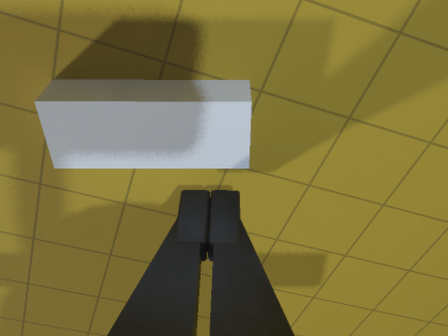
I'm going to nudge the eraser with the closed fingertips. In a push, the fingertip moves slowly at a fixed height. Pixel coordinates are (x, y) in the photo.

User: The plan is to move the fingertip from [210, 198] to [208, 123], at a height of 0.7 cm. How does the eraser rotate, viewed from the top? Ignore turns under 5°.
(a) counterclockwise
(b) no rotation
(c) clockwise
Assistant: a
